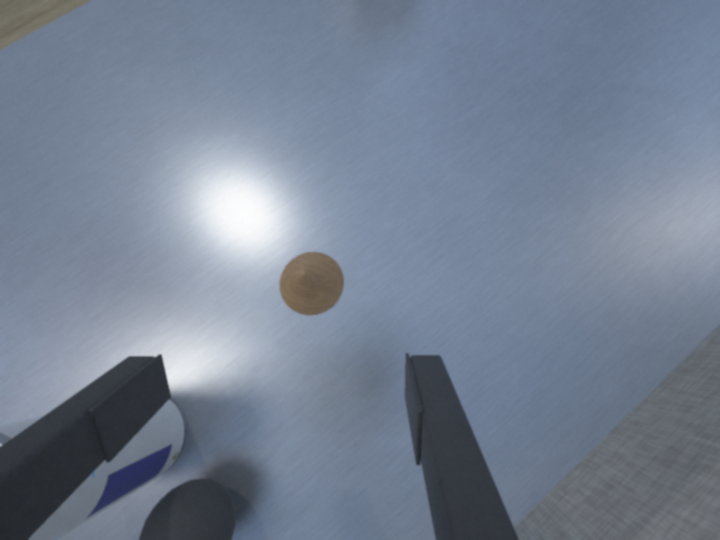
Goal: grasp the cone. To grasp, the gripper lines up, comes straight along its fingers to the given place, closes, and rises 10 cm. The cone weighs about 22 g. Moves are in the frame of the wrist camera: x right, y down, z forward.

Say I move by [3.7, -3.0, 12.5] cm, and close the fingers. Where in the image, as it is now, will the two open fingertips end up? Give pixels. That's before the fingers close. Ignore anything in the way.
[304, 289] and [426, 288]

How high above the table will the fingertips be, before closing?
1.7 cm

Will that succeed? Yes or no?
No

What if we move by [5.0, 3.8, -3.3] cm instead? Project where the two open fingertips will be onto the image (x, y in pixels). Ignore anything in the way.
[253, 525] and [578, 530]

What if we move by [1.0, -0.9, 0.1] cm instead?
[190, 355] and [427, 354]
